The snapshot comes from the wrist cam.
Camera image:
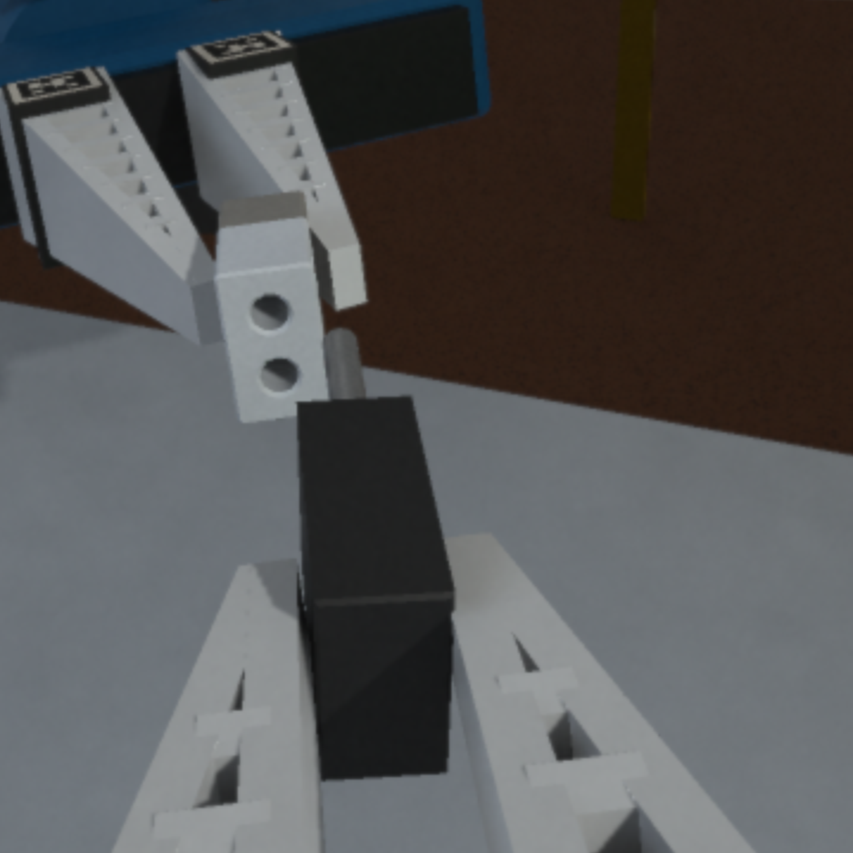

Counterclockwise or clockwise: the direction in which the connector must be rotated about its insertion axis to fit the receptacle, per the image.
counterclockwise
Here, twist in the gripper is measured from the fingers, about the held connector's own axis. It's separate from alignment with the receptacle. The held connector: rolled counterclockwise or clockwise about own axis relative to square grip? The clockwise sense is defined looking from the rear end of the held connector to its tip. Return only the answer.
clockwise
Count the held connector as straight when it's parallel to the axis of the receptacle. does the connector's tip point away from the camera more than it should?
no
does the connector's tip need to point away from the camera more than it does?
yes
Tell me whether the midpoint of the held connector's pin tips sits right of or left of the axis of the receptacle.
right
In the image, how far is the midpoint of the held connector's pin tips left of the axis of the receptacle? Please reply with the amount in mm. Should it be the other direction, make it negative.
-6.3
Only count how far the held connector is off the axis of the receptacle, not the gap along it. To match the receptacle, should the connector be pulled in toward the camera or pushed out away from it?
Pushed out
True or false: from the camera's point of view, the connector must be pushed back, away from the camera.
True
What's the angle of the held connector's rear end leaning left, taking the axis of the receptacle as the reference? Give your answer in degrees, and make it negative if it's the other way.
-0.6
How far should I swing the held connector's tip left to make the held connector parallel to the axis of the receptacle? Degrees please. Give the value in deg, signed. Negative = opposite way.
-0.6
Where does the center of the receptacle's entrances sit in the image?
(274, 346)
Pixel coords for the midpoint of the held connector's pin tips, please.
(340, 379)
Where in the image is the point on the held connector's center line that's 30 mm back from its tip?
(378, 653)
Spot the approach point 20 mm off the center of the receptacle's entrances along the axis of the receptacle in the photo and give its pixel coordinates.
(277, 441)
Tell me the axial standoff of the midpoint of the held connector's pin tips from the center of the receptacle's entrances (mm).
26.0 mm
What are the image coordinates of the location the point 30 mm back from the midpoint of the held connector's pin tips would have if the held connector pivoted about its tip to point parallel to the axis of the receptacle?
(370, 601)
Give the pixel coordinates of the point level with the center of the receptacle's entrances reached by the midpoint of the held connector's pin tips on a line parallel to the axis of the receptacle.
(324, 264)
